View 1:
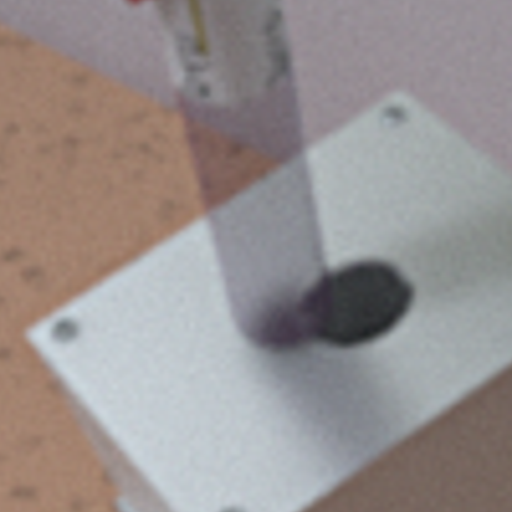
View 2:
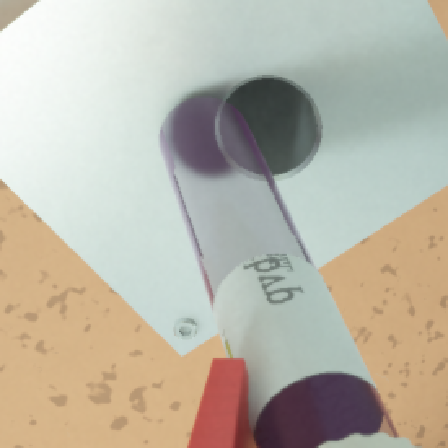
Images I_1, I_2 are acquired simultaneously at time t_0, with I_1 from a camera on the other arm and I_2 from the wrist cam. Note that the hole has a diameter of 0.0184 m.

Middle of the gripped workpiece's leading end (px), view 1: (283, 314)
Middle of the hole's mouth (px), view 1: (355, 302)
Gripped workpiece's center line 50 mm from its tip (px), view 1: (234, 80)
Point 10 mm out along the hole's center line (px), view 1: (340, 260)
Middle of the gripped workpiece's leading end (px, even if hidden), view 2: (204, 140)
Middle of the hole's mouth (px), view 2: (269, 130)
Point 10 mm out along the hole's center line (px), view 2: (274, 152)
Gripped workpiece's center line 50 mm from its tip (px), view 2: (266, 292)
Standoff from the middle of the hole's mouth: 1.3 mm
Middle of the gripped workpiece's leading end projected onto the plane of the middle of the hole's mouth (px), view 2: (204, 137)
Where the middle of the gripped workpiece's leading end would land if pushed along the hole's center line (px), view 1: (285, 319)

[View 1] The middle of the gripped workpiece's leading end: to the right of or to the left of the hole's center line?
Left

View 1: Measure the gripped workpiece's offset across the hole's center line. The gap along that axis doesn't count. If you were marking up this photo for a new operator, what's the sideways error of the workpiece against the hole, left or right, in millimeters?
Left, 11.9 mm

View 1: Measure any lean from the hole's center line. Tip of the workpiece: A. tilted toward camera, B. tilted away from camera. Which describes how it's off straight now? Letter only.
B

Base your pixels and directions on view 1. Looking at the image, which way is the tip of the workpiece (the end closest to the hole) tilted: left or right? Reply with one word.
left

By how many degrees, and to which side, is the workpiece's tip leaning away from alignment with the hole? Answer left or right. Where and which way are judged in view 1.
7 degrees, left
